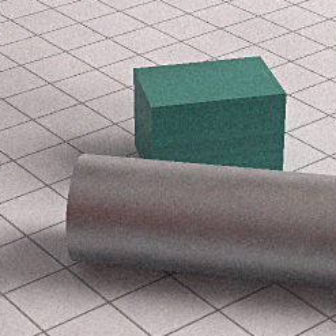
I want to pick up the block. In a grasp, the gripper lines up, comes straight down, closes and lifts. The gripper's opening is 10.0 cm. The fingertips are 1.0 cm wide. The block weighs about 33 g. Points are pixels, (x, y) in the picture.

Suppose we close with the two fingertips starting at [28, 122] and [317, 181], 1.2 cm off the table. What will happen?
It slips out as the fingers close.
